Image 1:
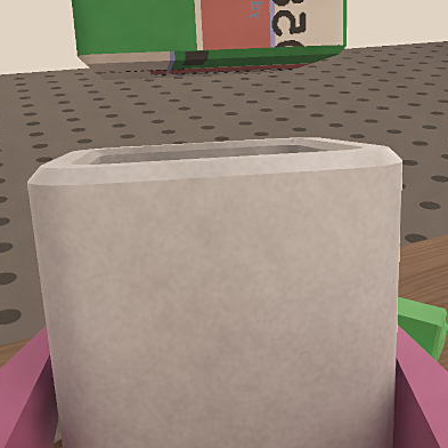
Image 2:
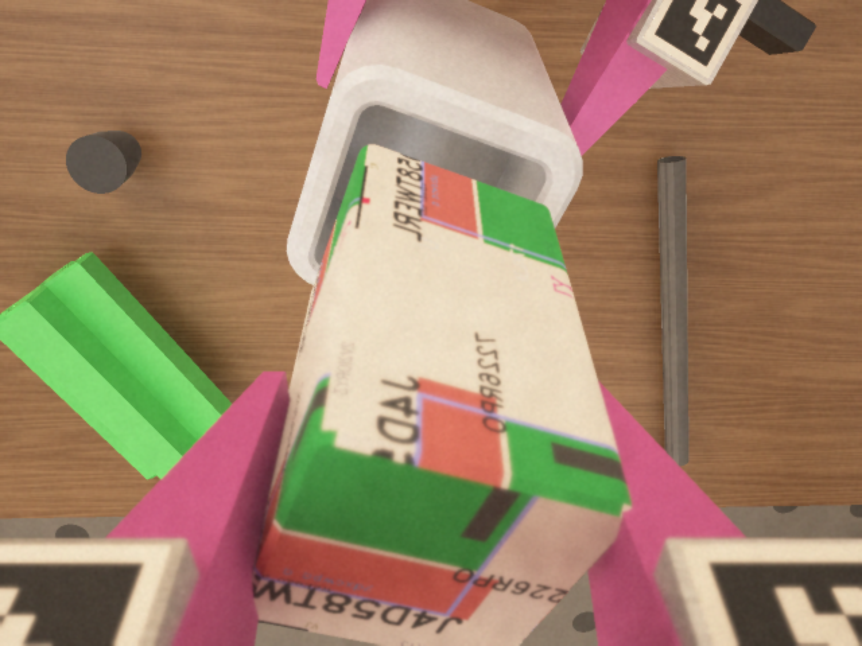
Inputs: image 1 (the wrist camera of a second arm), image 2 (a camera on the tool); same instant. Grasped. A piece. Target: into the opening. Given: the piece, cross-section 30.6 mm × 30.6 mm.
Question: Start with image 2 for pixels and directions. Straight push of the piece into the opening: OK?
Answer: Yes. It's lined up and straight, so slide it straight in.
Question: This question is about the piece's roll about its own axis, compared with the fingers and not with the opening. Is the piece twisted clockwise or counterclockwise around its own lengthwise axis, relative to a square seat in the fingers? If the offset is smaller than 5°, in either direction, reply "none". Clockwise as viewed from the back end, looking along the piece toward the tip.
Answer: clockwise
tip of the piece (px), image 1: [204, 68]
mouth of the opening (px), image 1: [208, 148]
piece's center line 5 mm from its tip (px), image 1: [202, 29]
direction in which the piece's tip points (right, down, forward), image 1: [0.05, 0.96, 0.26]
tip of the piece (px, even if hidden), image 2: [425, 254]
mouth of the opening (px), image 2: [425, 221]
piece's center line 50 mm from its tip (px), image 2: [424, 512]
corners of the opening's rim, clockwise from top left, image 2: [364, 101], [553, 171], [475, 318], [309, 267]
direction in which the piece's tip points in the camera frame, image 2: [0.00, -0.62, 0.79]
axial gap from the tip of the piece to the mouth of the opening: 10.6 mm
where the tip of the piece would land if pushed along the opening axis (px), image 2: [425, 221]
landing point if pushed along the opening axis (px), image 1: [208, 148]
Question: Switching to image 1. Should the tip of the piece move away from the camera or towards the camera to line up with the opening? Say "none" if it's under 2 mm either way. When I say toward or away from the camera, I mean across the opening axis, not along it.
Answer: none
